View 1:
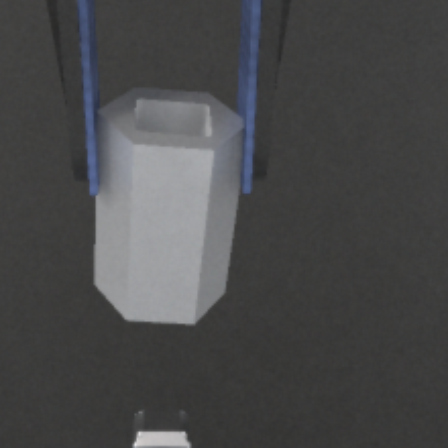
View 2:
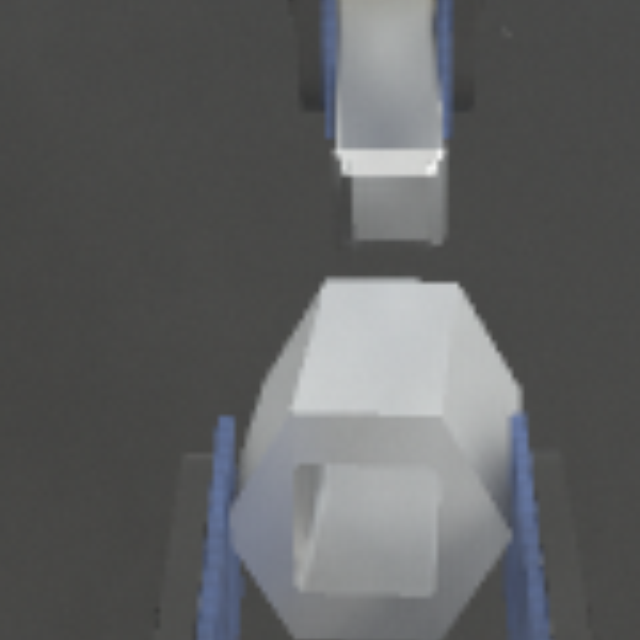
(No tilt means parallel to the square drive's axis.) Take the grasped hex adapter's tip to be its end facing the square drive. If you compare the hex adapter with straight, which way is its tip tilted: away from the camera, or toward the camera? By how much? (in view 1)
Away from the camera, 8 degrees
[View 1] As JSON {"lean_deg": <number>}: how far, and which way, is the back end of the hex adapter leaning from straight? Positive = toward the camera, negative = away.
{"lean_deg": 8}
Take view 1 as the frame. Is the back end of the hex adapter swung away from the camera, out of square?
No
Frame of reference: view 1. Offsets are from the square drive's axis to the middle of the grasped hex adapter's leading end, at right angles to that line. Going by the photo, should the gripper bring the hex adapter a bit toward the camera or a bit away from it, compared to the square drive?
A bit toward the camera, 5.1 mm.
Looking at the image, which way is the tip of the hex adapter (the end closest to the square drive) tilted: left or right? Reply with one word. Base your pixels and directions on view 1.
left
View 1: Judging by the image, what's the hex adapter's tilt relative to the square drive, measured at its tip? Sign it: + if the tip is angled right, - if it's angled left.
-5°
